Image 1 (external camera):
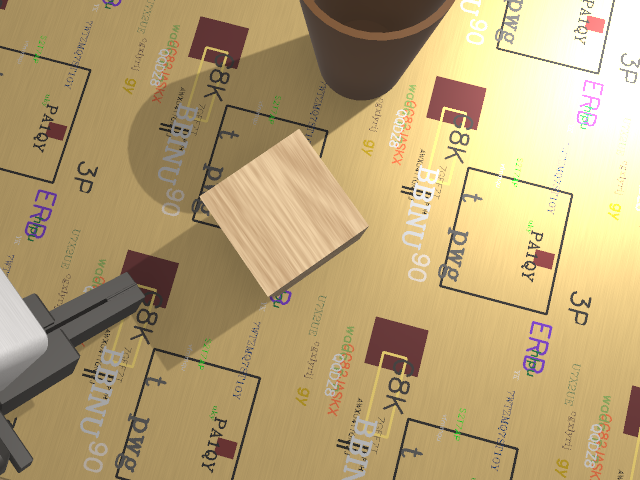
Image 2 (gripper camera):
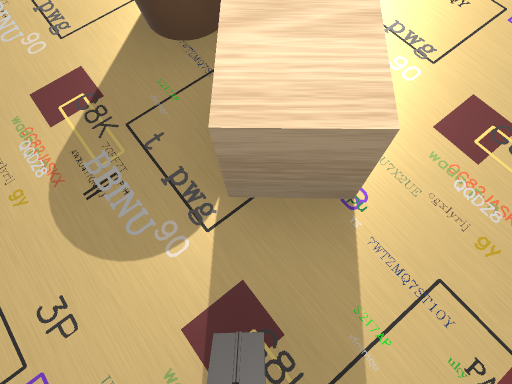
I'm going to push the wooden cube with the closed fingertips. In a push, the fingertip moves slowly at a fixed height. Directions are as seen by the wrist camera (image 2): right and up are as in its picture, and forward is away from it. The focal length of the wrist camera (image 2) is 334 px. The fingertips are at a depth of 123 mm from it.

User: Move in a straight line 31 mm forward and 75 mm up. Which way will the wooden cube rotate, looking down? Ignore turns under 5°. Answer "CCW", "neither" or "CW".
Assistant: CW

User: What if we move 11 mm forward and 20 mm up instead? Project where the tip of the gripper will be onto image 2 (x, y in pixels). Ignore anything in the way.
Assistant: (241, 290)

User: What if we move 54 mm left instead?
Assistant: (93, 352)

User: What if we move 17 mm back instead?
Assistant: (238, 378)

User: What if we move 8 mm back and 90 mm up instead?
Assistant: (239, 101)
